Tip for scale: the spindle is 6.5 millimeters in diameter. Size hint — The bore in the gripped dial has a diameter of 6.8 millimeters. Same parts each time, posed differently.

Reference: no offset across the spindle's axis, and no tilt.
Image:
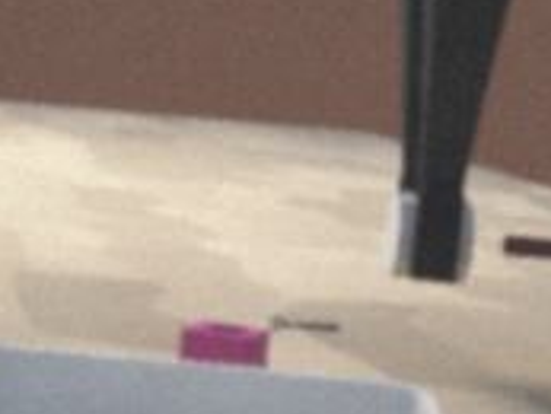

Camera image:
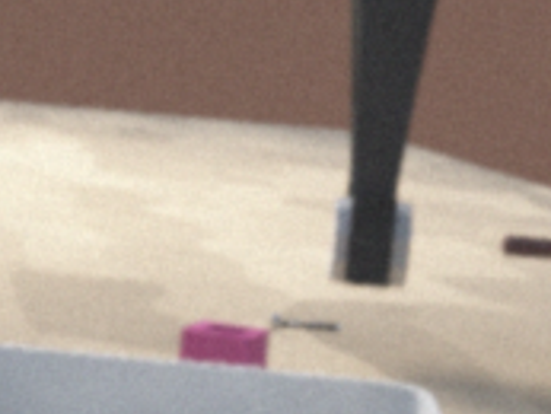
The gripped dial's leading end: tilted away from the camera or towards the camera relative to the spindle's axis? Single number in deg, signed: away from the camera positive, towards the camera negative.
-5
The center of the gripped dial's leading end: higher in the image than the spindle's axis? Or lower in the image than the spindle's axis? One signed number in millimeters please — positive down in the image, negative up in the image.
2.9
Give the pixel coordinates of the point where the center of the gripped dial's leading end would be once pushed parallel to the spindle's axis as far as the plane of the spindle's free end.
[501, 254]

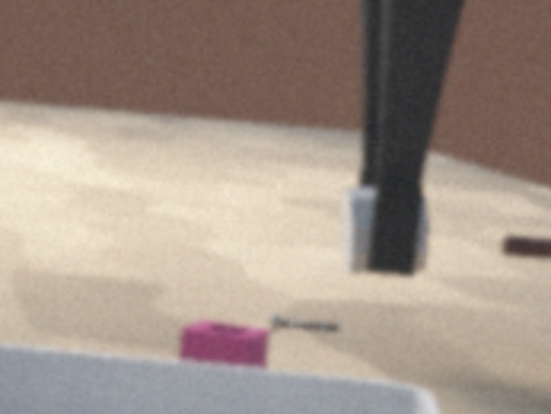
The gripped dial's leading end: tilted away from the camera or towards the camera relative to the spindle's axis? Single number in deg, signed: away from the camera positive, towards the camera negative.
0
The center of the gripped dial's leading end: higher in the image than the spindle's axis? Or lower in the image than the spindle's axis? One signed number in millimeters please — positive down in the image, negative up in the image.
-2.4
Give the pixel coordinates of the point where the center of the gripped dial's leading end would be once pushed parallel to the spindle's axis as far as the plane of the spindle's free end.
[505, 237]

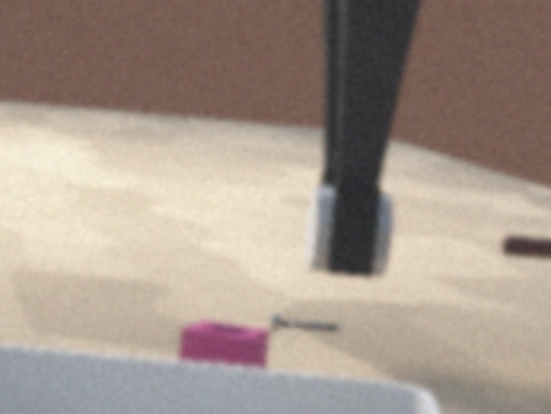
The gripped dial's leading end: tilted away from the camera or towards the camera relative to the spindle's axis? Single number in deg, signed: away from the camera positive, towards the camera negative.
0
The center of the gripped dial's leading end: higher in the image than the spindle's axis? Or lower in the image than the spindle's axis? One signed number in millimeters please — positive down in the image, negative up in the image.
0.3
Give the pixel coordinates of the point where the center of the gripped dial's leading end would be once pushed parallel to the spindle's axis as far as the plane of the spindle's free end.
[502, 245]

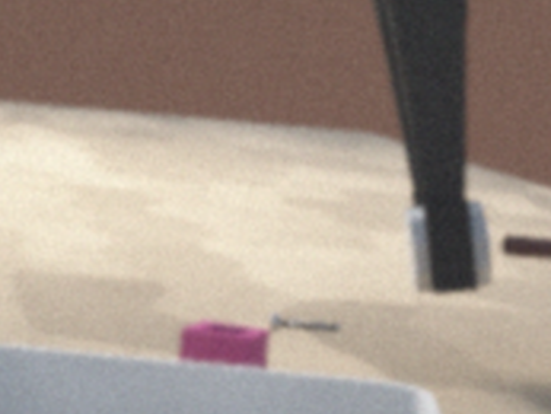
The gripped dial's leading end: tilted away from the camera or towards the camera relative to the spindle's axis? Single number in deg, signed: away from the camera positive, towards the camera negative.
-5
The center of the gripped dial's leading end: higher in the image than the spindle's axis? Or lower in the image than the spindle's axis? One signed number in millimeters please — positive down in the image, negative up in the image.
-0.1
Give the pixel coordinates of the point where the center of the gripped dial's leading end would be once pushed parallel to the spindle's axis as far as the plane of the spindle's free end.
[504, 244]

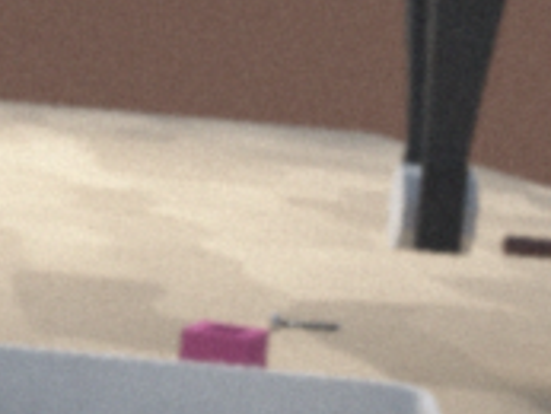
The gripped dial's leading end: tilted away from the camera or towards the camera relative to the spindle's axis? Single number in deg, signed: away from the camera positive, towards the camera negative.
0
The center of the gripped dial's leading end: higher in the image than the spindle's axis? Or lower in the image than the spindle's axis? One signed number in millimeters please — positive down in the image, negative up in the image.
-8.2
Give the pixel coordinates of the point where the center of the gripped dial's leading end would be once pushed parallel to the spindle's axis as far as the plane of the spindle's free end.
[507, 217]

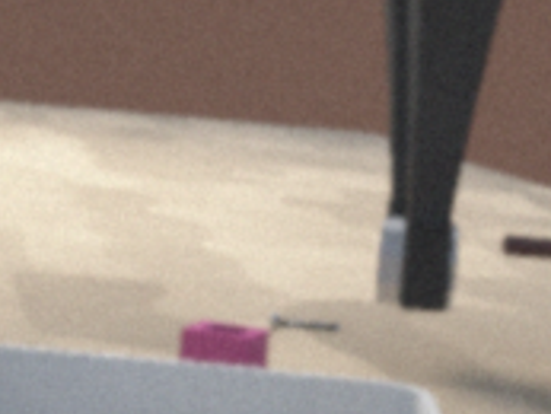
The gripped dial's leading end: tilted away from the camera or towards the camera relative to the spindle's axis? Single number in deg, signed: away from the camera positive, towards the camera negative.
-14
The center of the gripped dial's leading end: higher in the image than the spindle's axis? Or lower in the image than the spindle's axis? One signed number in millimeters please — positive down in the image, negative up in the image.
8.2
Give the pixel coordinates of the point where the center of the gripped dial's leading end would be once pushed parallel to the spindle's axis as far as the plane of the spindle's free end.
[500, 272]
